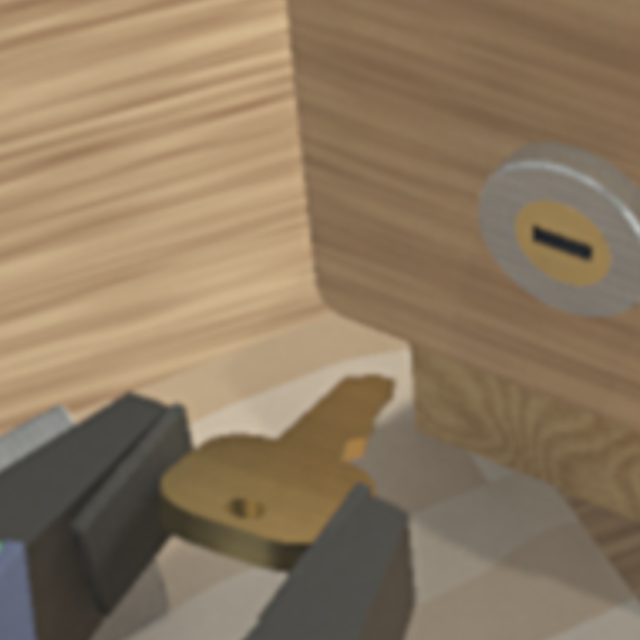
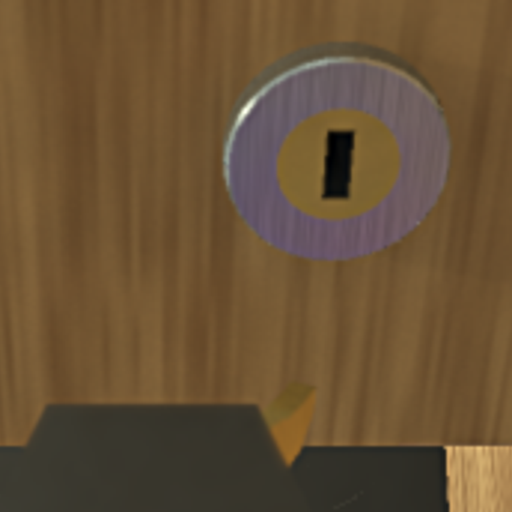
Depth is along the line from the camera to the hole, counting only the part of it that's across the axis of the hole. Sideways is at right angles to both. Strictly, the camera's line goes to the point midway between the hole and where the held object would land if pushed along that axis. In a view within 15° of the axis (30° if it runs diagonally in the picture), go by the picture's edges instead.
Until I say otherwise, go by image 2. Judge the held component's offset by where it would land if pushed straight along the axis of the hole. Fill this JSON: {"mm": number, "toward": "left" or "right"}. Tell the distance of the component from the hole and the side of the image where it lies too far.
{"mm": 7.7, "toward": "left"}

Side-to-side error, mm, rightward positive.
-7.7 mm

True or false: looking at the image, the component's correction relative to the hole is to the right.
True

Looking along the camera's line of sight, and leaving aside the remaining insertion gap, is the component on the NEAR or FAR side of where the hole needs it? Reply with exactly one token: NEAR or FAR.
FAR

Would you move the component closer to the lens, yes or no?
Yes

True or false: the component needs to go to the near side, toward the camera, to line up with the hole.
True

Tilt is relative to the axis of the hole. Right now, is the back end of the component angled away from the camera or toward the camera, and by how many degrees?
Toward the camera, 14 degrees

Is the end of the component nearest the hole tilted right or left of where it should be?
right

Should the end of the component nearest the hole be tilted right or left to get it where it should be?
left
